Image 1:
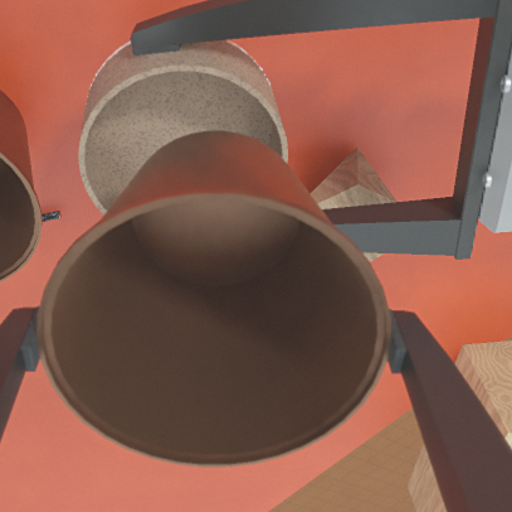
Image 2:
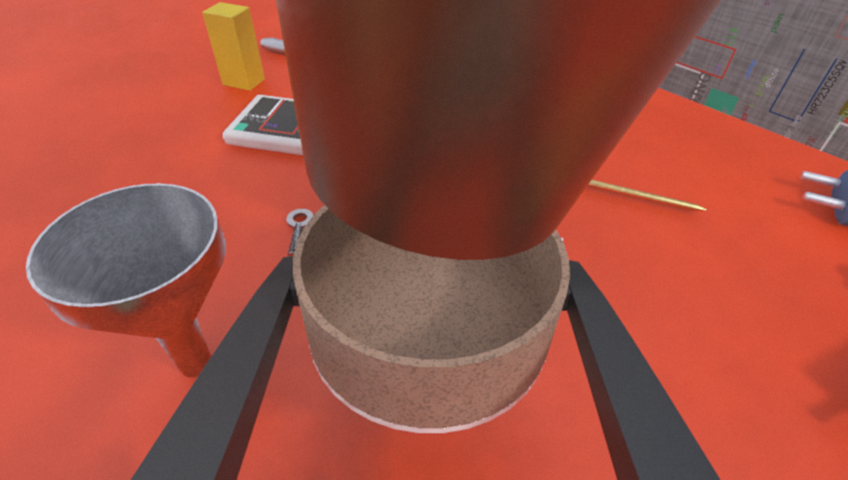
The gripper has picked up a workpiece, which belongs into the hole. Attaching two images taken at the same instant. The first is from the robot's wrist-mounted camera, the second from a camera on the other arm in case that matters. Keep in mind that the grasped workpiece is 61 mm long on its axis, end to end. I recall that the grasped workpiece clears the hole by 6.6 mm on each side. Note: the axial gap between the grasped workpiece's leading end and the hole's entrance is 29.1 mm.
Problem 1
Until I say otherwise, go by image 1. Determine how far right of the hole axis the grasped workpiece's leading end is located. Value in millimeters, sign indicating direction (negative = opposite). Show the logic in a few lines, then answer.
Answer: Leading end at (216, 214), hole at (185, 165)
Gap along the axis ≈ 29.1 mm
Pushed straight in, it lands at (209, 160)
Its miss has a component of 25.2 px right
Scale that way ≈ 3.08 px/mm
Offset = 25.2 / 3.08 = 8.2 mm
Final answer: 8.2
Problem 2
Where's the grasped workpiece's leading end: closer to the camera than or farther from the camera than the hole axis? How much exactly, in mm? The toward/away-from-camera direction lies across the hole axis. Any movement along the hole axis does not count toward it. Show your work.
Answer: Image 1: leading end at (216, 214), hole at (185, 165)
Image 2: leading end at (437, 172), hole at (431, 250)
Let g be the gap along the axis, d the offset away from image 1's camera, and s the offset to the right in image 1
s ≈ 8.2 mm
In image 1 it looks 14.4 mm out along the axis: 0.54 g + 0.84 d - 0.03 s = 14.4
In image 2 it looks 15.4 mm out along the axis: 0.72 g + 0.05 d - 0.69 s = 15.4
Solving: g = 29.3 mm, d = -1.4 mm
Final answer: 1.4 mm closer
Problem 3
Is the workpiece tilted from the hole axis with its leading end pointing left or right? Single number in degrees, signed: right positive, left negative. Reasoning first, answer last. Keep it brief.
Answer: Leading end at (216, 214)
50 mm back along its center line: (215, 320)
If it were straight, that would be at (231, 343)
The difference has a component of 14.4 px left
At about 4.36 px/mm, that's 14.4 / 4.36 = 3.3 mm
Its back end leans asin(3.3 / 50) = 4° that way, so its leading end points right
Final answer: 4
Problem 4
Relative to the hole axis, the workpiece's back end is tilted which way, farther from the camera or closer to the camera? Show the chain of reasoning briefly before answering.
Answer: If it were straight, the workpiece would be seen about 37° from end-on
It's seen about 28° from end-on
Its back end leans 37 - 28 = 9° closer to the camera, so its leading end points farther from the camera
Final answer: closer
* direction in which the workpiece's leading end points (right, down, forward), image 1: [-0.01, -0.57, 0.82]
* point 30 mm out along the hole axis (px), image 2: (435, 146)
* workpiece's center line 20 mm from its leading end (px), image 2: (460, 74)
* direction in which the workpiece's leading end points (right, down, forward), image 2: [-0.18, 0.76, 0.63]
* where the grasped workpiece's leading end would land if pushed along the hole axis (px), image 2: (433, 274)
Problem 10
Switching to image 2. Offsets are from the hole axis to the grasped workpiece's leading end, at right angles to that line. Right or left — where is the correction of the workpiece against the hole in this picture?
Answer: Left
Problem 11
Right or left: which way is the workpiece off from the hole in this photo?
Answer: It's off to the right.
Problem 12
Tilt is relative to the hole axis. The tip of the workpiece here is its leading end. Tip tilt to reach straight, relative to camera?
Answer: 3° away from the camera.
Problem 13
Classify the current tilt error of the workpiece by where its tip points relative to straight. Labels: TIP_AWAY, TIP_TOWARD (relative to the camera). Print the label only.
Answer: TIP_TOWARD
